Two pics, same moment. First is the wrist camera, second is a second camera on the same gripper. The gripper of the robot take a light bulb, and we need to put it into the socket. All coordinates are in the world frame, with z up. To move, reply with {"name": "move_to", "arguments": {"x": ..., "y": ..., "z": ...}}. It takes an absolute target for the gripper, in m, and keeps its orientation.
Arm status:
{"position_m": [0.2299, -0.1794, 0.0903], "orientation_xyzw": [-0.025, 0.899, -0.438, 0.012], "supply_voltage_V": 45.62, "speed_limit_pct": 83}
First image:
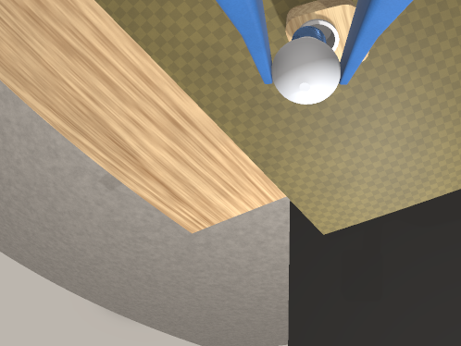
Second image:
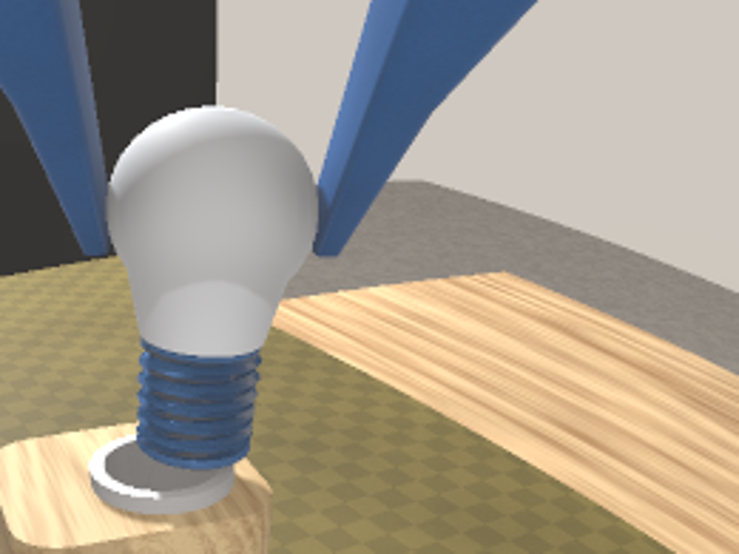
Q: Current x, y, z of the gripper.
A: [0.2299, -0.1794, 0.0903]

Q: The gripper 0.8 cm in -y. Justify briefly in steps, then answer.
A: Now at [0.2299, -0.1794, 0.0903]
Move by [0.0000, -0.0080, 0.0000]
x: 0.2299 + 0.0000 = 0.2299
y: -0.1794 - 0.0080 = -0.1874
z: 0.0903 + 0.0000 = 0.0903
Answer: {"name": "move_to", "arguments": {"x": 0.2299, "y": -0.1874, "z": 0.0903}}
